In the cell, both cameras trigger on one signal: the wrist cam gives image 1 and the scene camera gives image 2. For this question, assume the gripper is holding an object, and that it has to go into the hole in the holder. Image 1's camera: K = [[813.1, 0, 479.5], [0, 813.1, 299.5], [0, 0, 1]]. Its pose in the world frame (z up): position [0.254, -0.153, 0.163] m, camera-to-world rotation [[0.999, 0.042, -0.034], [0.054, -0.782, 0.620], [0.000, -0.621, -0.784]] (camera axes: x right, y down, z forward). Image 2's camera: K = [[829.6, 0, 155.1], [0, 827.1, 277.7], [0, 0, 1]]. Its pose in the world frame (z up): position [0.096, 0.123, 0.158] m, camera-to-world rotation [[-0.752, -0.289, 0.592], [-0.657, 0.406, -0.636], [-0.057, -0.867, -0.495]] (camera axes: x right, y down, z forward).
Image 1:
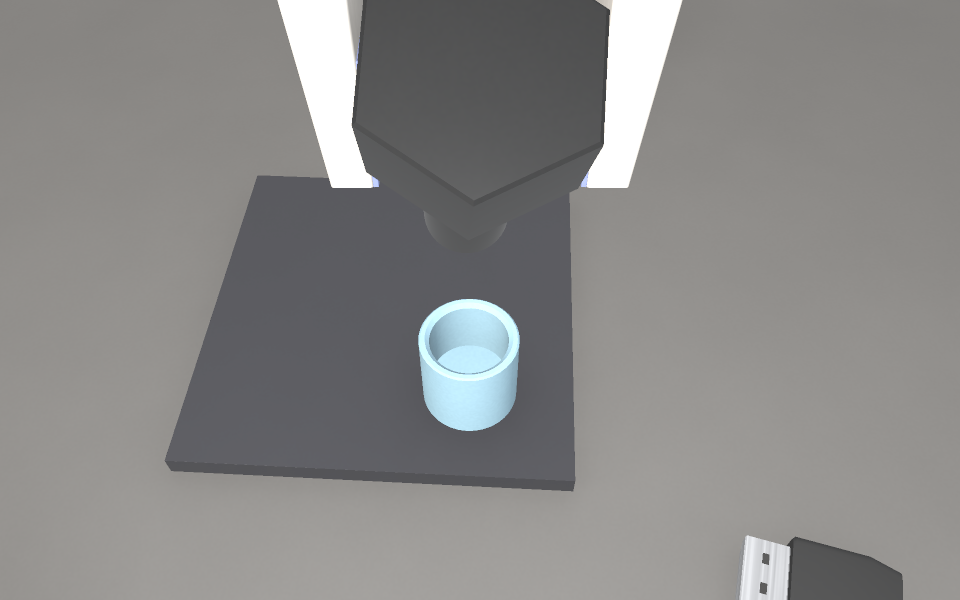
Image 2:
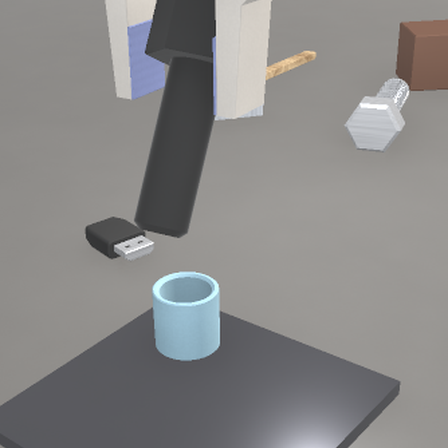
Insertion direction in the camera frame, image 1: [0.00, 0.62, 0.78]

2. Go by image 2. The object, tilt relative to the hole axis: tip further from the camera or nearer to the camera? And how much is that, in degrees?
26 degrees nearer
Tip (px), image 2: (159, 233)
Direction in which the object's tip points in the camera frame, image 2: [-0.23, 0.97, 0.07]
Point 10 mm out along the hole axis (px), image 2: (184, 260)
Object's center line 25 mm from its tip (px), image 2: (178, 151)
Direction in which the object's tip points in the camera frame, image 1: [-0.05, 0.14, 0.99]
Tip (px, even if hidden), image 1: (465, 214)
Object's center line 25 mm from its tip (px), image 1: (470, 177)
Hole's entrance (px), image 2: (185, 287)
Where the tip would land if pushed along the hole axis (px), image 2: (163, 304)
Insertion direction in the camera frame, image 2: [0.06, 0.87, 0.50]

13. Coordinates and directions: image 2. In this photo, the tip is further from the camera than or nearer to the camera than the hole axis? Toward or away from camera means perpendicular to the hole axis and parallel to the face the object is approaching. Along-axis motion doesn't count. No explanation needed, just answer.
Nearer

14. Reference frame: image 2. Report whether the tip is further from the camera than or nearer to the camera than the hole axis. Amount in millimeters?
9.7 mm nearer

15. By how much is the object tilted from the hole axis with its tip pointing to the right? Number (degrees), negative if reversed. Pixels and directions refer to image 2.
-16

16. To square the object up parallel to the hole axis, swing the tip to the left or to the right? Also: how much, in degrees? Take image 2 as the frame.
16 degrees right
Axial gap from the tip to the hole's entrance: 25.0 mm
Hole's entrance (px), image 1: (468, 337)
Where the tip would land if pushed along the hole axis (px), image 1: (467, 293)
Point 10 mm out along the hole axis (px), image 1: (468, 308)
